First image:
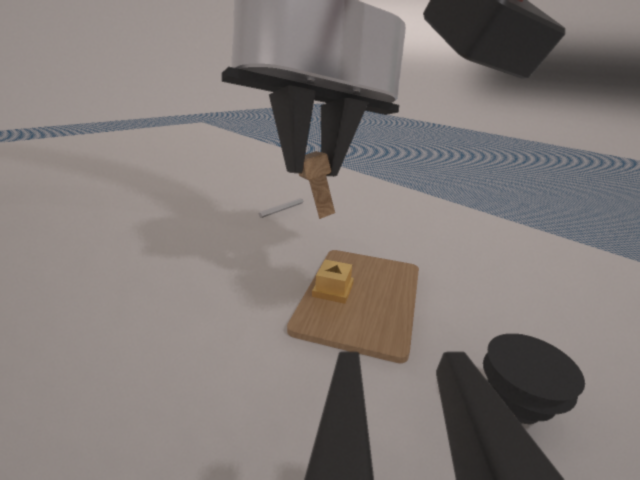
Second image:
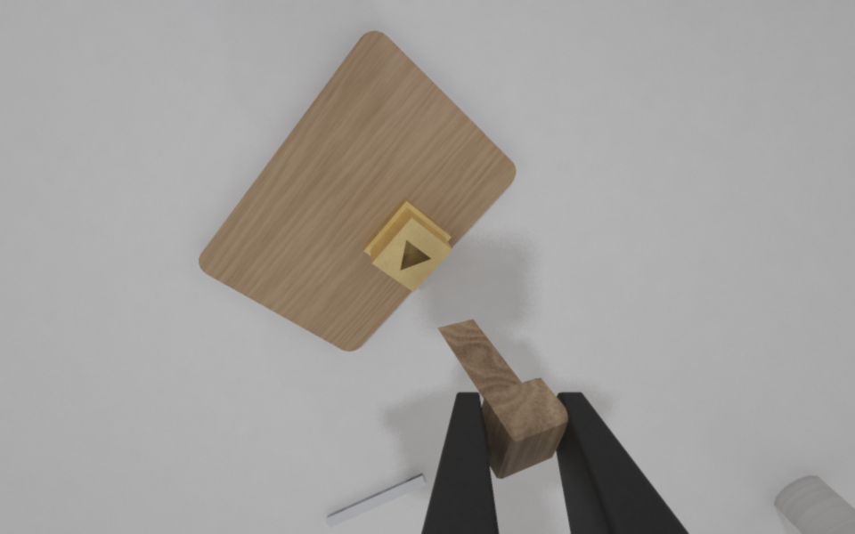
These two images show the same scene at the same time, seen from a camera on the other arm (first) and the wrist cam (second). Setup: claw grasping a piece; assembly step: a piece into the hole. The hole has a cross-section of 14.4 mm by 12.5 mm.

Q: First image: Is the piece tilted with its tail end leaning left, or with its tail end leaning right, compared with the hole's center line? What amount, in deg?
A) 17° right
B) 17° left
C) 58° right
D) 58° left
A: B

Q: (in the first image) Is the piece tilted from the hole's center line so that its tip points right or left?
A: right

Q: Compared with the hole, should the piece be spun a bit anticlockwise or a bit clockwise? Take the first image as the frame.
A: clockwise

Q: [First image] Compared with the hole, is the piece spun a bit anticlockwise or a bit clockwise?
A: anticlockwise

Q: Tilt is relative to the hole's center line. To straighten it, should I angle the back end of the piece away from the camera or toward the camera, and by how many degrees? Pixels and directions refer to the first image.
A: Toward the camera, 2 degrees

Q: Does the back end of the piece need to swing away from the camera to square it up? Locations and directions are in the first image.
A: No

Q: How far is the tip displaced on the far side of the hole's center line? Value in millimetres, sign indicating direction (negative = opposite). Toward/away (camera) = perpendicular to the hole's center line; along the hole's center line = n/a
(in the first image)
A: 3.5

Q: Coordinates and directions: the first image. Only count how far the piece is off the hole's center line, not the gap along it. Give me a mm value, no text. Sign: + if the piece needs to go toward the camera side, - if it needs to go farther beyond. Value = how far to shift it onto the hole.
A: 3.5
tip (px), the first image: [325, 214]
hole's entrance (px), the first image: [334, 269]
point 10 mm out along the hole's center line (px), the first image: [335, 259]
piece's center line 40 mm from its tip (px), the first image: [312, 163]
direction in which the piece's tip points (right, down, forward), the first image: [0.24, 0.88, 0.41]
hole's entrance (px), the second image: [412, 256]
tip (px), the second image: [454, 331]
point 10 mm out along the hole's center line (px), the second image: [416, 266]
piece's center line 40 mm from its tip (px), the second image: [522, 430]
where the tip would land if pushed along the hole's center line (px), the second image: [428, 271]
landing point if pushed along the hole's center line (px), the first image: [322, 266]
